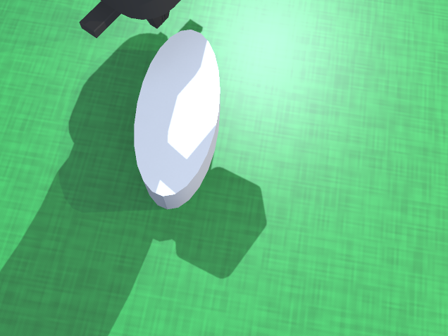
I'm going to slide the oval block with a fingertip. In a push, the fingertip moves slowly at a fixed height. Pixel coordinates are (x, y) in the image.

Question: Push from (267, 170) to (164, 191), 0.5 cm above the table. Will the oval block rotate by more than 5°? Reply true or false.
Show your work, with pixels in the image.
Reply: In the image, it goes mostly left.
The center of mass is at (179, 117). Projected to the push's height, it's at (180, 122).
The push's line passes below the center of mass.
Pushing left, below the center of mass, turns it clockwise.
Answer: true
